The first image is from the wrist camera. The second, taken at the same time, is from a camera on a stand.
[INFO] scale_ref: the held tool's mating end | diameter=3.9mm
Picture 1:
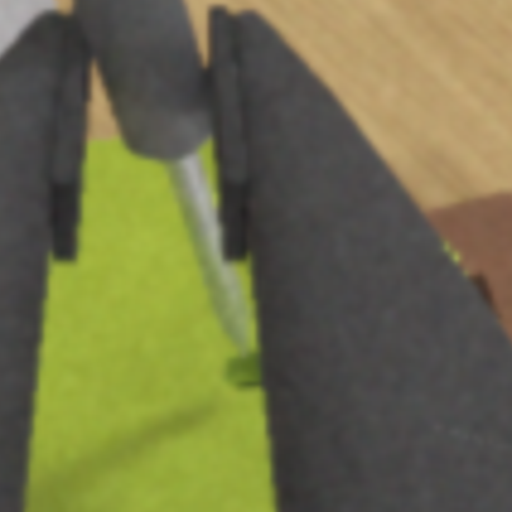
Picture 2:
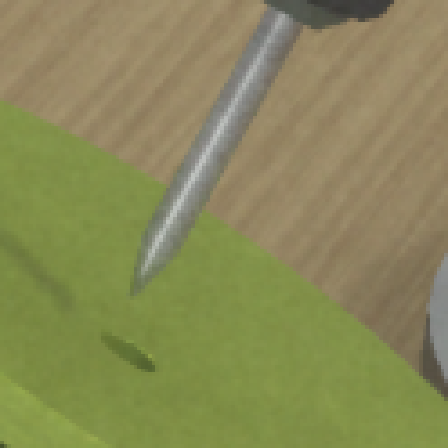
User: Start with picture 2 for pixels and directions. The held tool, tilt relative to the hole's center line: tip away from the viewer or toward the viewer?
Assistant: toward
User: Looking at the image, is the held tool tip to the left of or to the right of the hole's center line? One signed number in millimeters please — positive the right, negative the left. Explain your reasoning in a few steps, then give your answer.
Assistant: Tip at (130, 297), hole at (129, 350)
Gap along the axis ≈ 4.8 mm
Pushed straight in, it lands at (103, 338)
Its miss has a component of 27.7 px to the left
Scale that way ≈ 10.66 px/mm
Offset = 27.7 / 10.66 = 2.6 mm
Final answer: -2.6
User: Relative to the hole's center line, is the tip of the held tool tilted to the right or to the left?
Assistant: right
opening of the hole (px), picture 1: (248, 368)
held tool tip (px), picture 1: (245, 355)
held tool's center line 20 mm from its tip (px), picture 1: (201, 220)
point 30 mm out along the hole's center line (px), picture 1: (220, 160)
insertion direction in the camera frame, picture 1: [0.13, 0.85, 0.51]
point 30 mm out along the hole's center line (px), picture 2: (299, 88)
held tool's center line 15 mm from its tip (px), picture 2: (207, 158)
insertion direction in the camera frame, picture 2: [-0.50, 0.83, 0.27]
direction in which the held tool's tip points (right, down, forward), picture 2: [-0.46, 0.87, 0.14]
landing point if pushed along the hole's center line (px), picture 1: (249, 385)
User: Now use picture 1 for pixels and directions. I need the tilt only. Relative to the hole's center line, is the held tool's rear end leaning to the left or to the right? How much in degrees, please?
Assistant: 8° left
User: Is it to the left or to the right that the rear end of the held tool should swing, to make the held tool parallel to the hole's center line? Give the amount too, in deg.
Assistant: 8° right
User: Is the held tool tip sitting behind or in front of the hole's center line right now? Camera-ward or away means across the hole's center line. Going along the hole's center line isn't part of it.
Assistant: in front
